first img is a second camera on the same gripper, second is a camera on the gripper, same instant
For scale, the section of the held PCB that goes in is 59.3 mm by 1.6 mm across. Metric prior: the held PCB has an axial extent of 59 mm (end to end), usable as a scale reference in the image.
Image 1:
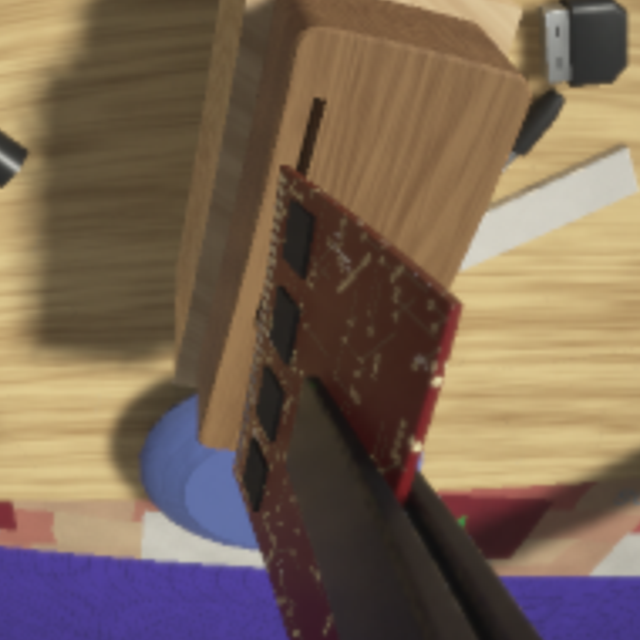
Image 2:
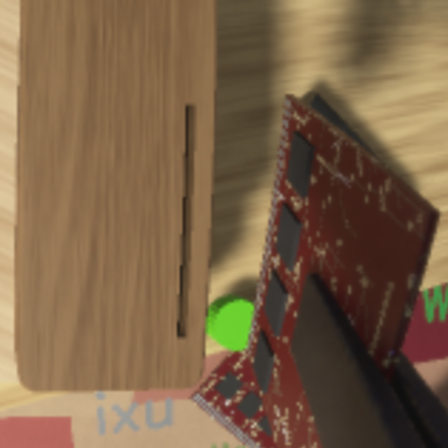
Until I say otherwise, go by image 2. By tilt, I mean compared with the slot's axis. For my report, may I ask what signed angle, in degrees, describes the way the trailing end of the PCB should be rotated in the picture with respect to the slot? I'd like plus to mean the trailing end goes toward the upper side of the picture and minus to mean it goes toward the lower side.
+21°
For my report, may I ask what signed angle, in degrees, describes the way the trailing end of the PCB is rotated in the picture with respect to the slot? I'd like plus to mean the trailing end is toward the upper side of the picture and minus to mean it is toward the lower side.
-21°
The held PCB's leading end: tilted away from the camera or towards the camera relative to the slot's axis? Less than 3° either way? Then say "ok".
Away
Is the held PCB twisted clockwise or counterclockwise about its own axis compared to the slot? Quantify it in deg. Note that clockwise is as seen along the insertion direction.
1° counterclockwise
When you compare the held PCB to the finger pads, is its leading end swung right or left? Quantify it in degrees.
0°
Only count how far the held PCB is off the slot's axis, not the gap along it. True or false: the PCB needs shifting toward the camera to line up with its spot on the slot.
True
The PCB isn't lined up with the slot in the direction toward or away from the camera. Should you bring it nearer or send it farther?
Nearer
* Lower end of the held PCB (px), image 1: (261, 330)
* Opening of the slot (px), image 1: (287, 225)
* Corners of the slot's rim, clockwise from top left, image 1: (313, 97), (326, 99), (262, 329), (251, 328)
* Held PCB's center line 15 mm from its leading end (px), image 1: (284, 369)
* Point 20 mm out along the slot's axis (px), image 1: (296, 286)
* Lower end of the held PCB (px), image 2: (269, 234)
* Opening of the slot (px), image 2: (187, 222)
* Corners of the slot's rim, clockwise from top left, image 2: (185, 103), (195, 104), (186, 338), (176, 338)
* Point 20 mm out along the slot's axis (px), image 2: (213, 228)
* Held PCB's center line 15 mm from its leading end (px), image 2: (289, 267)
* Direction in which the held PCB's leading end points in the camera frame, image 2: [0.02, -0.50, 0.87]
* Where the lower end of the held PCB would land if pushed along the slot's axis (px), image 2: (216, 222)
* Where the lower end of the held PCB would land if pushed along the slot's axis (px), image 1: (250, 220)
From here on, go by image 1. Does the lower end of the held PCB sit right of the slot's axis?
No
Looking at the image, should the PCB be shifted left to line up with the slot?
No
